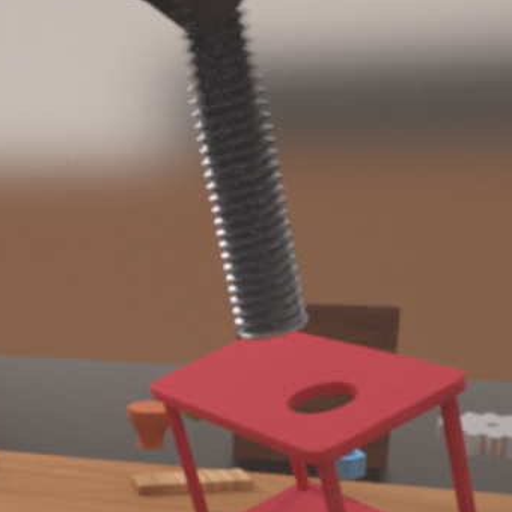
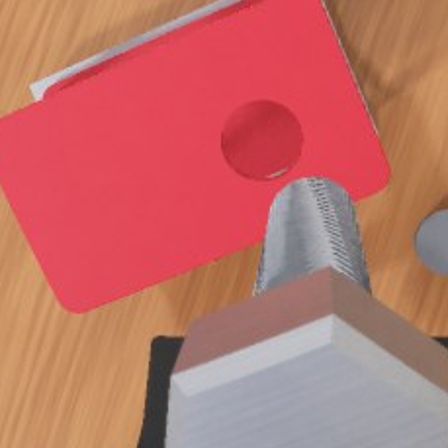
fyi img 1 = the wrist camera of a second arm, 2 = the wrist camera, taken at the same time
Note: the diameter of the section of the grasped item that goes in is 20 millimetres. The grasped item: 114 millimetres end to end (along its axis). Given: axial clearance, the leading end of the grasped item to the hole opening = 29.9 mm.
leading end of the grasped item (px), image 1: x=272, y=328
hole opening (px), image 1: x=321, y=397
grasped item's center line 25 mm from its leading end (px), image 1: x=256, y=241
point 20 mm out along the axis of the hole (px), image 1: x=308, y=336
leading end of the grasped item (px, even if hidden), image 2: x=313, y=218
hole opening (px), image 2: x=262, y=141
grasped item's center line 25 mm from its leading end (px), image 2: x=312, y=248
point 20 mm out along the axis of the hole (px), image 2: x=261, y=159
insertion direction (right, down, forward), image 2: [-0.05, -0.15, 0.99]
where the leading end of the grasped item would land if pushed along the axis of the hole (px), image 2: x=307, y=184
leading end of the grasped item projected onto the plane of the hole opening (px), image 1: x=295, y=422
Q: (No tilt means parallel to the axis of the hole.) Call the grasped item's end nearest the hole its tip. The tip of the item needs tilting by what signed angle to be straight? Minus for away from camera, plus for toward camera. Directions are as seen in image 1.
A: -3°
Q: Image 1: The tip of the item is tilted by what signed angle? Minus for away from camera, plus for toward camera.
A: +3°
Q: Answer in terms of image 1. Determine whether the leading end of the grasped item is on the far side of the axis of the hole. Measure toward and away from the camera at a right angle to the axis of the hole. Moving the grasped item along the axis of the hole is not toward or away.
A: no
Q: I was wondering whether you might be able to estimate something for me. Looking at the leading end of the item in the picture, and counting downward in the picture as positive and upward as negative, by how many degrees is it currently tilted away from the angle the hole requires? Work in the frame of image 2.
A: +3°
